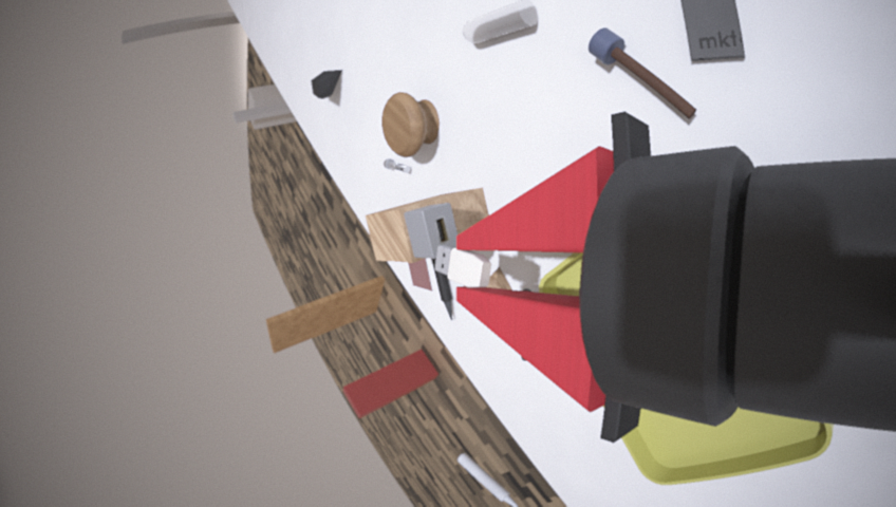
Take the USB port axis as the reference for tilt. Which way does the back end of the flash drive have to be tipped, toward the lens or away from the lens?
Toward the lens
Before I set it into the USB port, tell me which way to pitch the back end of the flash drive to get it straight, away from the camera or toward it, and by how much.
Toward the camera by 4°
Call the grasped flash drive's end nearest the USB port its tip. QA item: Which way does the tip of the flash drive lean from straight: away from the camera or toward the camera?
The tip leans 4° toward the camera.
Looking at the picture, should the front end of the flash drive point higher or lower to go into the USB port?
lower
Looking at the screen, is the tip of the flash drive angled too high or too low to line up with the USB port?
Too high
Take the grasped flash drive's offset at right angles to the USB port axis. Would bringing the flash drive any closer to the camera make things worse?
Yes
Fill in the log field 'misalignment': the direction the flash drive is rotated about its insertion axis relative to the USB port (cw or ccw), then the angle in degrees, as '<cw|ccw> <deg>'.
cw 17
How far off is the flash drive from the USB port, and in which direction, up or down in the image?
13.9 mm down
